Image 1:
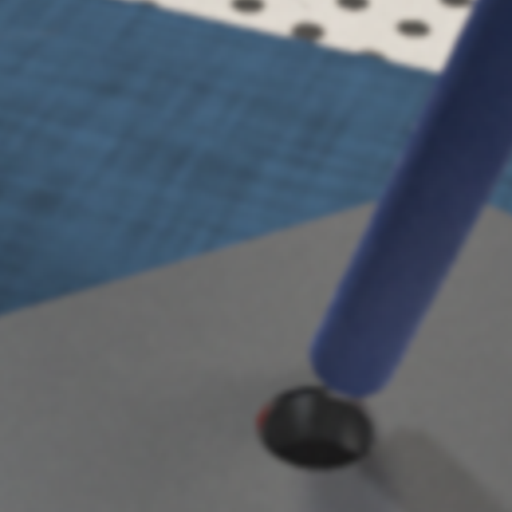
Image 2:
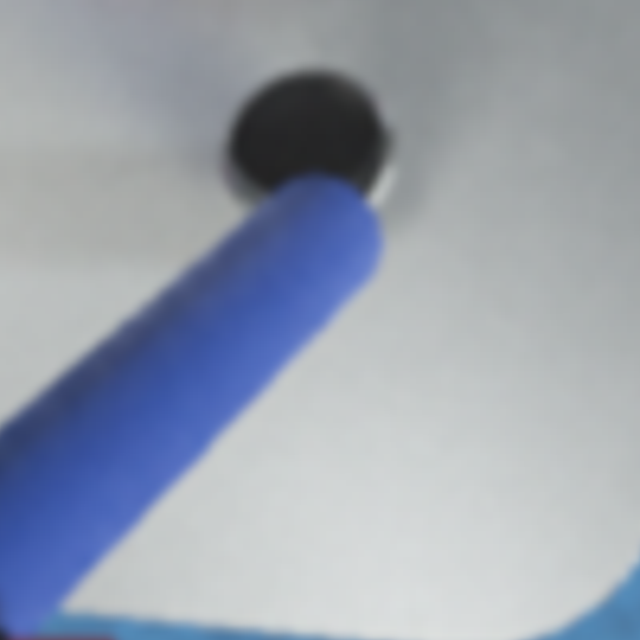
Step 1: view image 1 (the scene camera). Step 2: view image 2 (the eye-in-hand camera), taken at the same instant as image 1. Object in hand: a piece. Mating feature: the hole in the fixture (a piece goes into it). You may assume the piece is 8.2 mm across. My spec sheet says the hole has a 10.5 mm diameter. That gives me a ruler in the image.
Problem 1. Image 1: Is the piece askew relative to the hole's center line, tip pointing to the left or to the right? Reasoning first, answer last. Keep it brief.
Tip at [352, 358]
30 mm back along its center line: [443, 180]
If it were straight, that would be at [374, 88]
The difference has a component of 73.6 px to the right
At about 11.99 px/mm, that's 73.6 / 11.99 = 6.1 mm
Its back end leans asin(6.1 / 30) = 12° that way, so its tip points to the left
Answer: left
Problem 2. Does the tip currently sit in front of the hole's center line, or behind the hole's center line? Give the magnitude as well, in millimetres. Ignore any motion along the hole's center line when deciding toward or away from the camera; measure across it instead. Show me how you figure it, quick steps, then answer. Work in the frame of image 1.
Image 1: tip at [352, 358], hole at [318, 427]
Image 2: tip at [320, 239], hole at [309, 153]
Let g be the gap along the axis, d the offset away from image 1's camera, and s the offset to the right in image 1
s ≈ 2.6 mm
In image 1 it looks 6.5 mm out along the axis: 0.74 g + 0.67 d - 0.01 s = 6.5
In image 2 it looks -0.8 mm across the axis (right is positive): 0.55 d - 0.83 s = -0.8
Solving: g = 6.6 mm, d = 2.5 mm
Answer: behind, 2.5 mm
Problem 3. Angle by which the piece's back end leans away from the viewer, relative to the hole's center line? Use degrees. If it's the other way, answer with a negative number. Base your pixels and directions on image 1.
-19
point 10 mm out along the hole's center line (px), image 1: [324, 344]
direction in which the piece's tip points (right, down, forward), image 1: [-0.31, 0.56, 0.77]
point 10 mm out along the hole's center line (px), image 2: [323, 203]
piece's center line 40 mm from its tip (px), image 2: [88, 457]
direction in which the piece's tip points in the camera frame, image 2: [0.37, -0.32, 0.87]
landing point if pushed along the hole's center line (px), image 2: [311, 206]
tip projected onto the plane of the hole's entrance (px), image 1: [348, 411]
